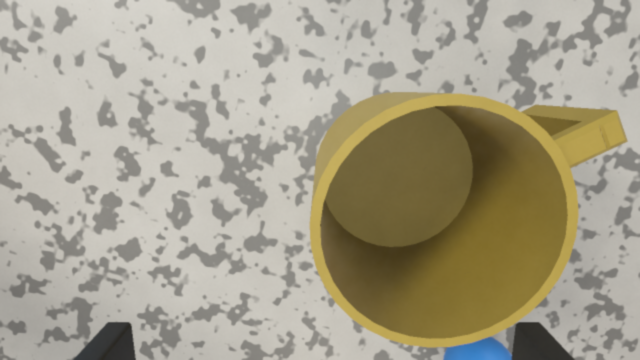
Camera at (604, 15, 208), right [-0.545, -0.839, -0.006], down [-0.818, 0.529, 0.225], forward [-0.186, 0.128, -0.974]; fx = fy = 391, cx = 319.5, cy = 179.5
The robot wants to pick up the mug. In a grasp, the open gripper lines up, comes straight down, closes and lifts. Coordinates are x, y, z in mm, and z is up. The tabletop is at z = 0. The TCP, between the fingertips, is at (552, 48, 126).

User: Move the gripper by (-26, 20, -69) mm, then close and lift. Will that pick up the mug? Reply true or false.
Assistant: false

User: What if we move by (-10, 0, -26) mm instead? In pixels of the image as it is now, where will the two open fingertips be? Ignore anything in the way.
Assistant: (195, 322) and (486, 322)

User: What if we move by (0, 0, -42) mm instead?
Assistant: (193, 272) and (453, 272)

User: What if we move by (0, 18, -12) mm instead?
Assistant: (106, 354) and (432, 355)

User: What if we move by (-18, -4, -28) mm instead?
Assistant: (222, 329) and (508, 329)

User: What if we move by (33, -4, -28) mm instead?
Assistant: (119, 201) and (425, 200)

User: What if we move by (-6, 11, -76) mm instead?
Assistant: (205, 259) and (411, 259)
